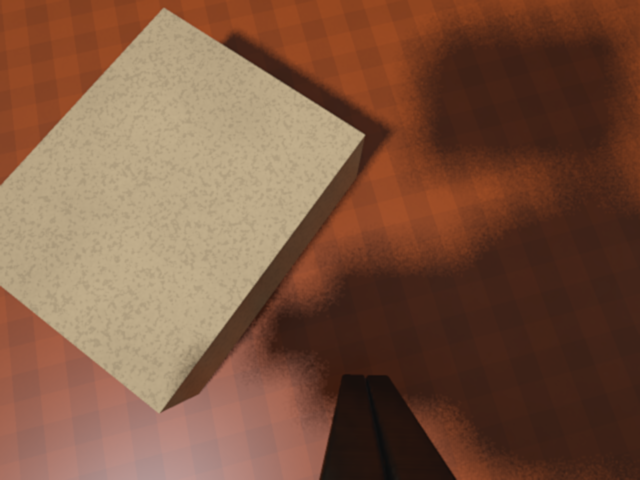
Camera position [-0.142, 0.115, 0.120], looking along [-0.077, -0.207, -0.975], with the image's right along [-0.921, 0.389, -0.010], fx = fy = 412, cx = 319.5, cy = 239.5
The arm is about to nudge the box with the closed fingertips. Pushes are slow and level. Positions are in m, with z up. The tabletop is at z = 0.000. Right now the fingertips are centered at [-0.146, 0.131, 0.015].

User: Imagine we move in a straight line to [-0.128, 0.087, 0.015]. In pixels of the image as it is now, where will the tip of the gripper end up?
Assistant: [232, 255]

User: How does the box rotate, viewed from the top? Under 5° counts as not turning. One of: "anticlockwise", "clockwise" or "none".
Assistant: none
